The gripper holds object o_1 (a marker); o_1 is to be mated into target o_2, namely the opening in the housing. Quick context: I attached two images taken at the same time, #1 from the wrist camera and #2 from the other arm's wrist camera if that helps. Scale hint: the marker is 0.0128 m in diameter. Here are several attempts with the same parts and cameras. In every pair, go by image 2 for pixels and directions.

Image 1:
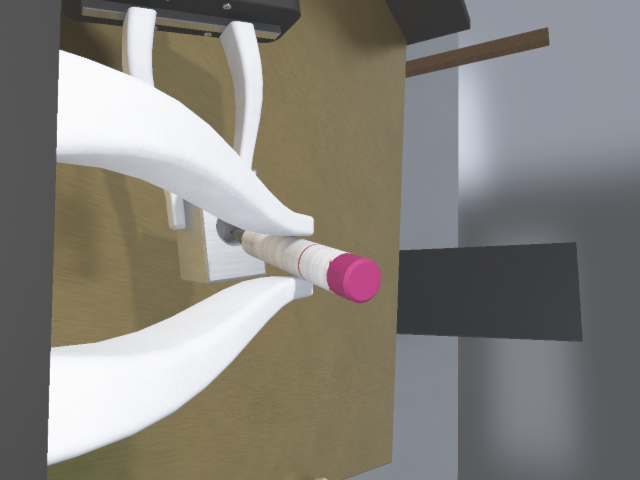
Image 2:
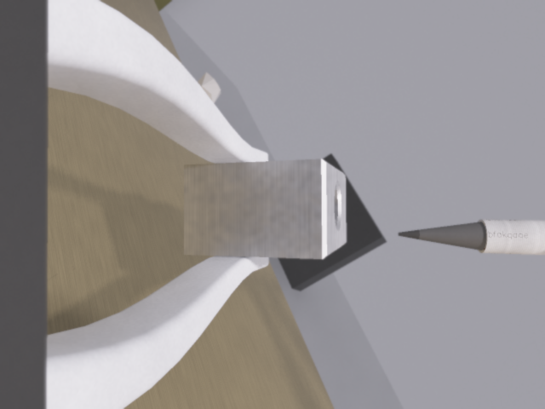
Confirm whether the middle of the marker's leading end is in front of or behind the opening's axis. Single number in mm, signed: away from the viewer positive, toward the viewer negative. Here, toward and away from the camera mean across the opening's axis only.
+3
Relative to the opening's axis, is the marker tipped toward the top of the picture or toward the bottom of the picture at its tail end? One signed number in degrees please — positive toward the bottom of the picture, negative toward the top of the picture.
+1
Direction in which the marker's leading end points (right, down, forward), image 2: [-0.99, -0.01, 0.14]

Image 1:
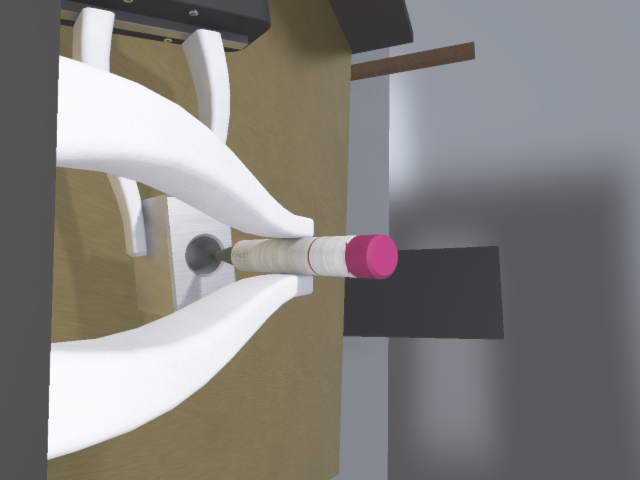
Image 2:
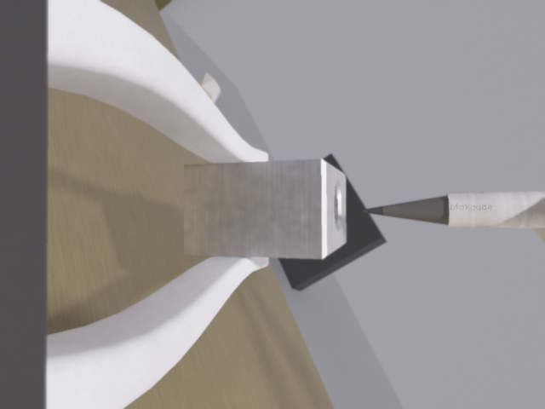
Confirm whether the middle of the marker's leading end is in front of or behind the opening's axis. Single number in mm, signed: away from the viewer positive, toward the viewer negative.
0
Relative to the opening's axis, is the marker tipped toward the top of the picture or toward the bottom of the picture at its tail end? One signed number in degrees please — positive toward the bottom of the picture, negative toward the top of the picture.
0
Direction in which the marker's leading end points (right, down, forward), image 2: [-0.95, 0.02, 0.30]

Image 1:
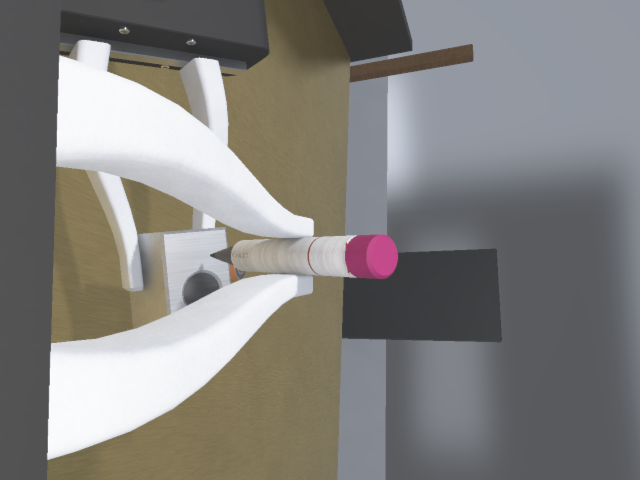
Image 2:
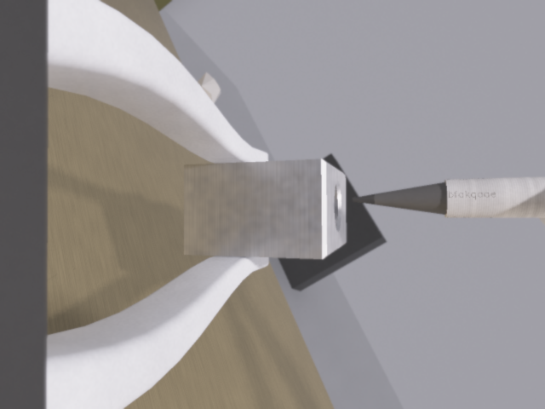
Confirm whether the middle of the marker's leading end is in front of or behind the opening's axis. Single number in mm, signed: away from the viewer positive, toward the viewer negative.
-17
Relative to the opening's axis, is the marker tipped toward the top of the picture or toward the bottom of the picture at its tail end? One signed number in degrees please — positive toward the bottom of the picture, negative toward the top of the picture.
0
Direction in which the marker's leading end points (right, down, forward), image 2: [-0.95, 0.01, 0.30]
